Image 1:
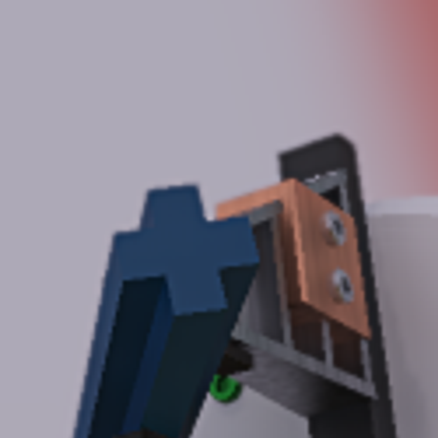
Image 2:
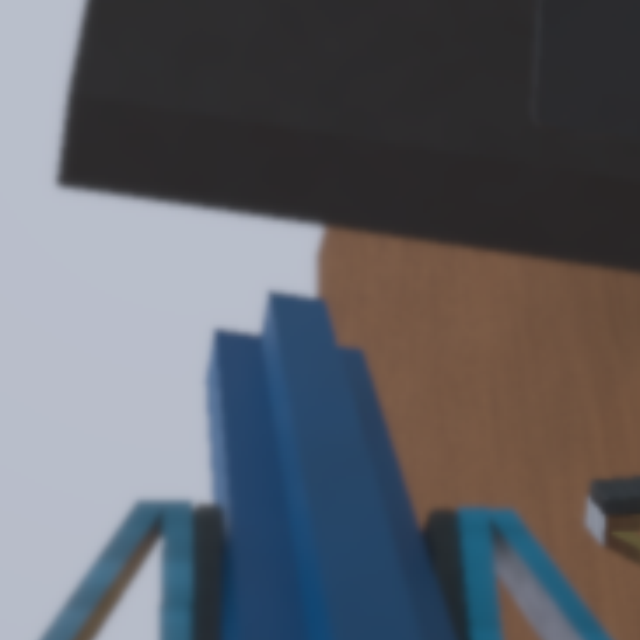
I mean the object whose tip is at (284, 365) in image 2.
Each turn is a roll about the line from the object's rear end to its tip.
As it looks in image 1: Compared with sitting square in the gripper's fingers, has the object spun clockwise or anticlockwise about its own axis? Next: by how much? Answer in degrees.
7 deg anticlockwise

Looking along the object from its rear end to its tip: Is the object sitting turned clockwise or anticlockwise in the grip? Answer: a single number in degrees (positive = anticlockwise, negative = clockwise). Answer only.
-7

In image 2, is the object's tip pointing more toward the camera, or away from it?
Away
